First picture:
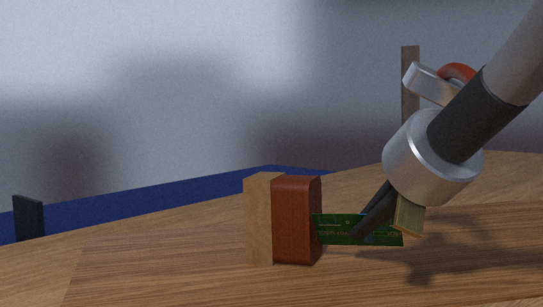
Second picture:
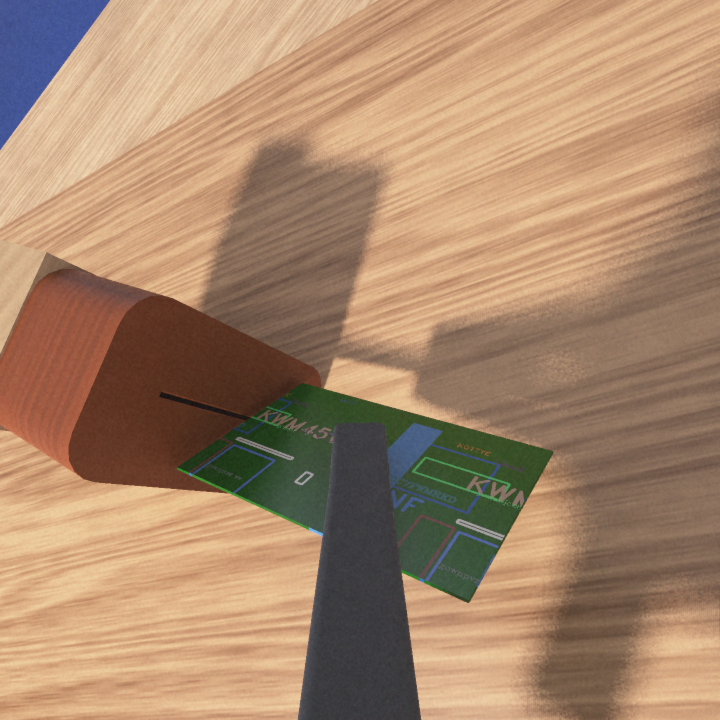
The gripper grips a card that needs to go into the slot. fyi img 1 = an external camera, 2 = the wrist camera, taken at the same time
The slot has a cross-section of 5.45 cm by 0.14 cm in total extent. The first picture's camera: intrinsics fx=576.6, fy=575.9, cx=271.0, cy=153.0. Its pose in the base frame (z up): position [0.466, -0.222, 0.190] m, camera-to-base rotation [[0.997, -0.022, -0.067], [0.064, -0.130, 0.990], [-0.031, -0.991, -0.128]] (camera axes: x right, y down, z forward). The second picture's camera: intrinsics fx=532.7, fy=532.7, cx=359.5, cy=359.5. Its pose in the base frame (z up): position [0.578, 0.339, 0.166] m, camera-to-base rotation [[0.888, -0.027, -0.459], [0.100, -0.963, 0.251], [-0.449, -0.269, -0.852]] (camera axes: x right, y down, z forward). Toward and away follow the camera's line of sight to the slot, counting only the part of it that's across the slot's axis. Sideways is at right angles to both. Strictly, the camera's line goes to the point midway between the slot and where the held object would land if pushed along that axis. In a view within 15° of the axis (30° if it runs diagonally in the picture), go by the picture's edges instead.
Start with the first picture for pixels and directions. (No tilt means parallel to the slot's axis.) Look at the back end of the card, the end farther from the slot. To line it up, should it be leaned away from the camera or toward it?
Toward it

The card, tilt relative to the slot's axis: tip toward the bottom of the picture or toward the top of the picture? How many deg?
down, 3°

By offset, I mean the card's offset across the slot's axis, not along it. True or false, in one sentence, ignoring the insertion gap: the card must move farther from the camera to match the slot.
False, it must not move farther from the camera.

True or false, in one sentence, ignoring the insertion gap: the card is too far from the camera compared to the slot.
True, it is too far from the camera.

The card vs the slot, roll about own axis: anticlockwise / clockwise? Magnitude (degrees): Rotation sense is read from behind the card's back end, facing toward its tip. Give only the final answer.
anticlockwise, 40°

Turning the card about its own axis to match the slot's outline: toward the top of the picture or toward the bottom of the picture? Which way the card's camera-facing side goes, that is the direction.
up
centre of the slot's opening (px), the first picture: [315, 222]
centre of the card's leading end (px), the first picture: [316, 229]
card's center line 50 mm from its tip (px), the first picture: [365, 230]
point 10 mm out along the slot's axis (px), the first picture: [325, 222]
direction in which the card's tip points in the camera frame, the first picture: [-0.95, 0.03, 0.30]
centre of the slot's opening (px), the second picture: [230, 414]
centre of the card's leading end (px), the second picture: [246, 421]
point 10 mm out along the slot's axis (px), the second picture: [254, 424]
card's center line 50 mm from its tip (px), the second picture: [382, 468]
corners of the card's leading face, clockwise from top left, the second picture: [180, 464], [299, 384], [299, 386], [181, 466]
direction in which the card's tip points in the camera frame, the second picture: [-0.83, -0.19, 0.53]
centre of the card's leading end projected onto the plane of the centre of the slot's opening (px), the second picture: [245, 420]
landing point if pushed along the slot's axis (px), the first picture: [315, 229]

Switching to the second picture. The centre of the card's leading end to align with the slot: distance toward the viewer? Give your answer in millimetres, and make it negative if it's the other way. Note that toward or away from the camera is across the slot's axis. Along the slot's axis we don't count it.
7.5
